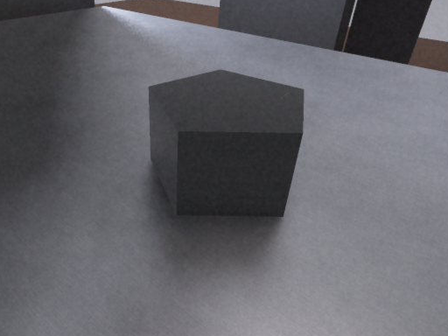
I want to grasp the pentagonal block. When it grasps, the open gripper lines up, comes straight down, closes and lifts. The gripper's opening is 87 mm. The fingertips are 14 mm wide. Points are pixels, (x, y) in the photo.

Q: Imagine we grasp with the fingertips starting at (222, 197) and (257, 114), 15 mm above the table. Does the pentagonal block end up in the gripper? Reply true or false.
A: true
